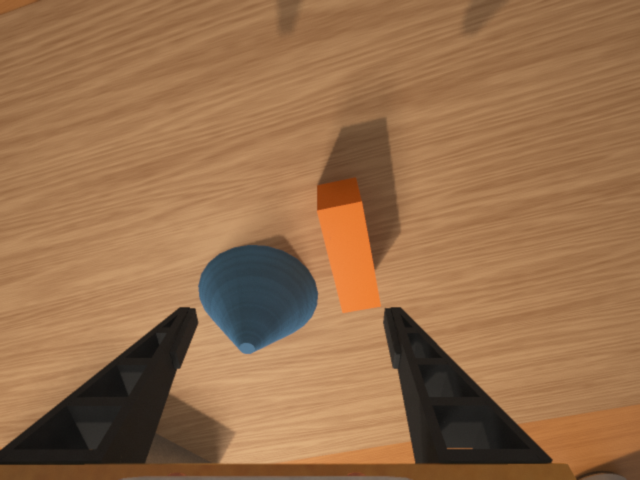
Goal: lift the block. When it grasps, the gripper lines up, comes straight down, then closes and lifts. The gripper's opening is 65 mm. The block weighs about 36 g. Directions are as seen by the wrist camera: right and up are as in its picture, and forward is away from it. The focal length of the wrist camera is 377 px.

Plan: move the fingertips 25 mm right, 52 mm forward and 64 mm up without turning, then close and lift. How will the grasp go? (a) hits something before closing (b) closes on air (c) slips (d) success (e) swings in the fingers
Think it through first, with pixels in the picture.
Open fingertips: (283, 161) and (417, 161)
Their height above the table: 8 mm
Way in: clear.
Between the pads: nothing. They close 8 mm to the side of it.
Answer: b
